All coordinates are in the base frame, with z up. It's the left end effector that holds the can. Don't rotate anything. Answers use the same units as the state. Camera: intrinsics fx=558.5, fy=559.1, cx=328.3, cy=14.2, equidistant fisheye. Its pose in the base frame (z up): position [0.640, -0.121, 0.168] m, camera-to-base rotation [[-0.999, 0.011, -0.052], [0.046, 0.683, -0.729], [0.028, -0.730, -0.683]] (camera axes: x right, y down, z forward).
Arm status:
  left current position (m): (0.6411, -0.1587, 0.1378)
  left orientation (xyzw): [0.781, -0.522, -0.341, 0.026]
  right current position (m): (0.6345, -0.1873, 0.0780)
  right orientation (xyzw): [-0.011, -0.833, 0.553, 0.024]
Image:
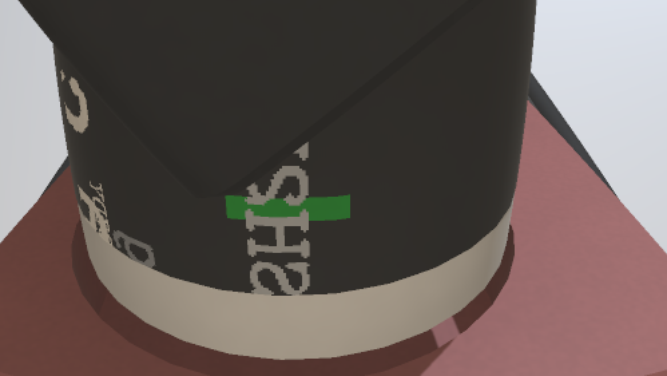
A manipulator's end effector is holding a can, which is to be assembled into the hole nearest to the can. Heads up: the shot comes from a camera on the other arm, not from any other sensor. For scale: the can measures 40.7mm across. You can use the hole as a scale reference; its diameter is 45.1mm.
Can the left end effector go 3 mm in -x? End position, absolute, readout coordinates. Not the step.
(0.6381, -0.1587, 0.1378)

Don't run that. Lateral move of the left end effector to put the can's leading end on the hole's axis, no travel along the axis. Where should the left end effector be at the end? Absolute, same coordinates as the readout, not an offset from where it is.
(0.6416, -0.1603, 0.1368)

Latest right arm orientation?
[-0.011, -0.833, 0.553, 0.024]
